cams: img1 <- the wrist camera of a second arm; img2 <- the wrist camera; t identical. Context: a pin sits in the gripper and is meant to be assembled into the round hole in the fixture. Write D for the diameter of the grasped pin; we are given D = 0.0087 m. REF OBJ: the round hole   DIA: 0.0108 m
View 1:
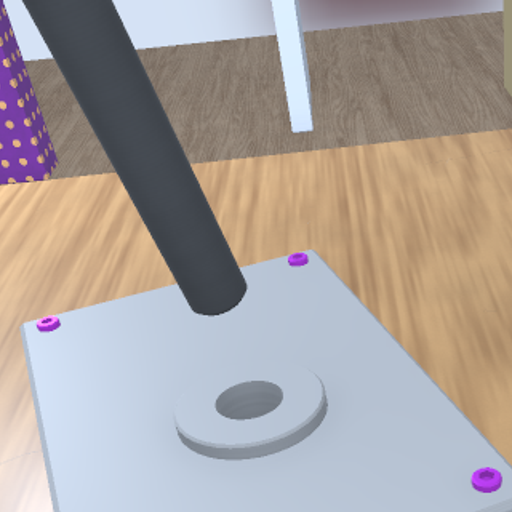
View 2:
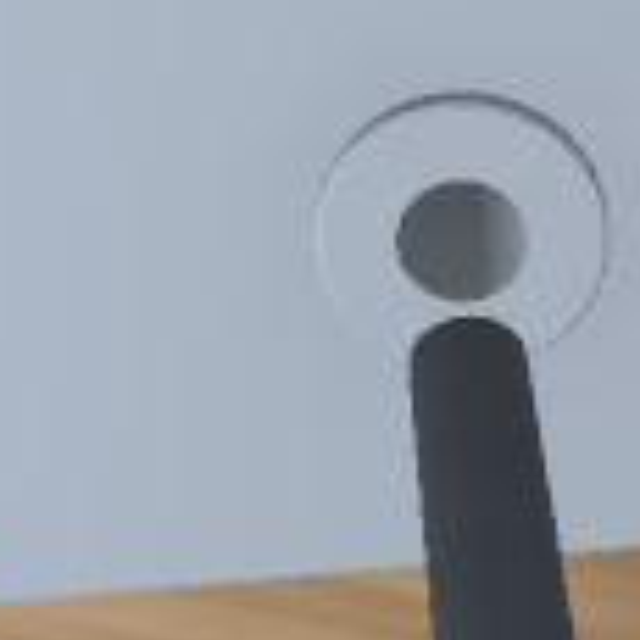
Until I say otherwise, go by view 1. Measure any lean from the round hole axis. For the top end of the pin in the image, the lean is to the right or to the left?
left
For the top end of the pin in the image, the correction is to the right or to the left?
right
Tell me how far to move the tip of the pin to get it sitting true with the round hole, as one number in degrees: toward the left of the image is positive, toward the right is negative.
12°
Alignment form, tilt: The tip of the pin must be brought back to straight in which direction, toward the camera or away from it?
The tip must be brought back 5° toward the camera.
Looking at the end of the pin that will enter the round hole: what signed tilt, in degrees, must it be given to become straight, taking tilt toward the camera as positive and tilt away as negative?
5°
